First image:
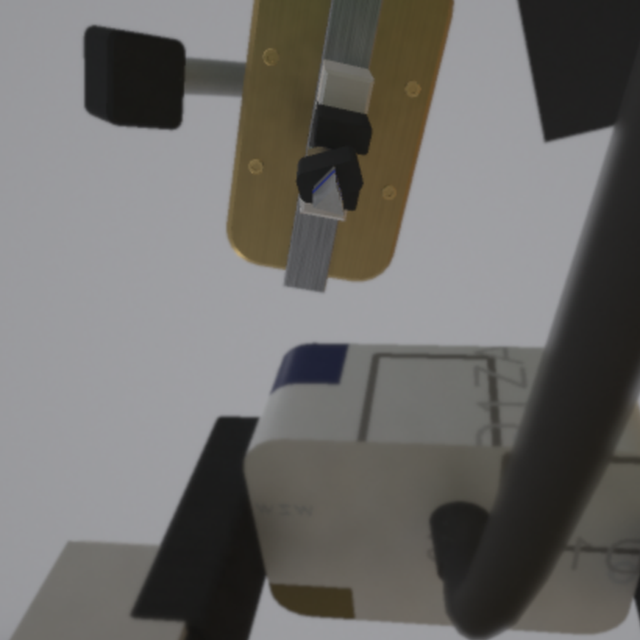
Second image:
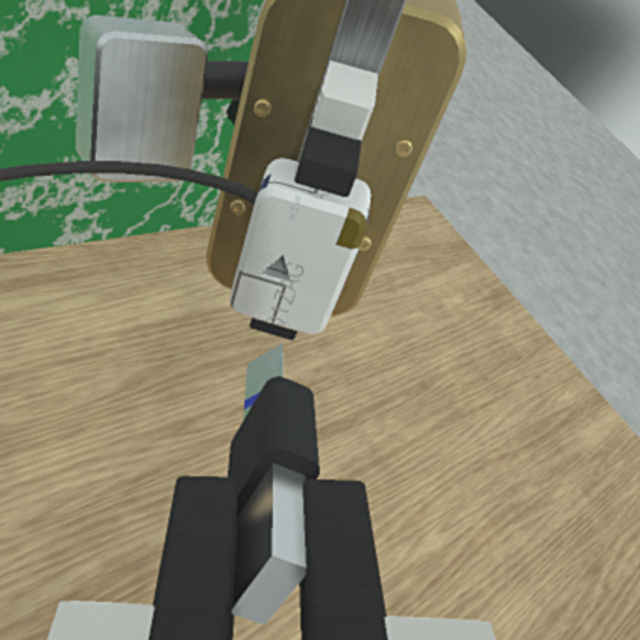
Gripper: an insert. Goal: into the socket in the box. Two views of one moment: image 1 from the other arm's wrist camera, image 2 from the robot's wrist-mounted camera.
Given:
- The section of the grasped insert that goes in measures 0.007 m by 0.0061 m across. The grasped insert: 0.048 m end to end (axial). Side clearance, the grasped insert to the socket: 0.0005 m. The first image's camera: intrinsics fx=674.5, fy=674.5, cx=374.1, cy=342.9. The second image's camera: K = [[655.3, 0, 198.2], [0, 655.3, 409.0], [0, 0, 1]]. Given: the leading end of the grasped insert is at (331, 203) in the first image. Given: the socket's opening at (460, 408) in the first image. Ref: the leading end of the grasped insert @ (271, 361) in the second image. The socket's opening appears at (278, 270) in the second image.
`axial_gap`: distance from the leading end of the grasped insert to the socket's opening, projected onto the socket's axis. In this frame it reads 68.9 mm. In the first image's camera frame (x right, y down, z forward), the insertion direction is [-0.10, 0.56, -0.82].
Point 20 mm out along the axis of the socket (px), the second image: (266, 314)
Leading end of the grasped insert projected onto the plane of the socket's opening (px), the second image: (314, 178)
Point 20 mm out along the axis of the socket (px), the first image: (460, 322)
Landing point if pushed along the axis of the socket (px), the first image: (249, 411)
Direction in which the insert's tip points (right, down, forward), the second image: [0.10, -0.58, 0.81]
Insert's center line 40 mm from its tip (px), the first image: (328, 159)

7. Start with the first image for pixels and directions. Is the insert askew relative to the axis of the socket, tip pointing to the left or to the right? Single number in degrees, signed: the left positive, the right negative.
-9

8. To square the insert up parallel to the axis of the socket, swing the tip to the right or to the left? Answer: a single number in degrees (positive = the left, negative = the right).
9

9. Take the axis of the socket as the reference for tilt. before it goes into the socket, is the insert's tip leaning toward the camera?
yes

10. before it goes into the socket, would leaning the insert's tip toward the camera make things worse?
yes
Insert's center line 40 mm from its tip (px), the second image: (269, 538)

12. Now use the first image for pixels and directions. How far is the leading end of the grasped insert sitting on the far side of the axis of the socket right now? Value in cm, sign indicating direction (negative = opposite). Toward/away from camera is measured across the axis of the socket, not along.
0.73

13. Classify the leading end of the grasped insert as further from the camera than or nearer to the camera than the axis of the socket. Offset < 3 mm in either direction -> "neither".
Further

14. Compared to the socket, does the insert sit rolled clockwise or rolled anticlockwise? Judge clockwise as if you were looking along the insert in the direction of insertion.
Clockwise

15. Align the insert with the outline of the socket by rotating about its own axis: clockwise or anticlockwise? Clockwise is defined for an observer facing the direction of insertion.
Anticlockwise
